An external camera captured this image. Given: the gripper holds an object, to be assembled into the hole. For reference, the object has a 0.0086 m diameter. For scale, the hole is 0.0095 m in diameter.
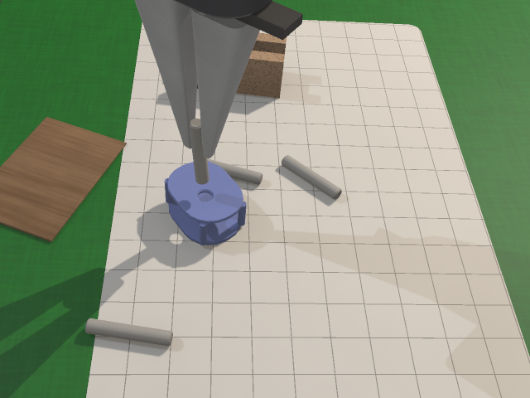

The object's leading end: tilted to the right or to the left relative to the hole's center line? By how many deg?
4 deg right
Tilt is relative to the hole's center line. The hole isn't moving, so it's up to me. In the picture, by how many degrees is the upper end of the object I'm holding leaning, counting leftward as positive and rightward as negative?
4°
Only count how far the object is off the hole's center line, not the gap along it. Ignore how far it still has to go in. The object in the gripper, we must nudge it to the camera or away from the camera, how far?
To the camera, 1.4 mm.
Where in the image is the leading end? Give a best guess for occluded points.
[202, 180]
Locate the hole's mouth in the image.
[205, 195]
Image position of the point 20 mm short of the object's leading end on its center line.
[200, 158]
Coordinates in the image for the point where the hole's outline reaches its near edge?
[204, 201]
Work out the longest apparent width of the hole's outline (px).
15
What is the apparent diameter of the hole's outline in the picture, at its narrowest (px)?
11
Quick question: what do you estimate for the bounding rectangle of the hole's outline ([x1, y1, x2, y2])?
[197, 190, 212, 201]
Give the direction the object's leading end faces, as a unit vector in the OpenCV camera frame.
[0.00, 0.65, 0.76]
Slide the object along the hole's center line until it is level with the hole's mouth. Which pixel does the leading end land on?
[202, 193]
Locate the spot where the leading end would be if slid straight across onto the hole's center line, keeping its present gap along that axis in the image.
[205, 181]
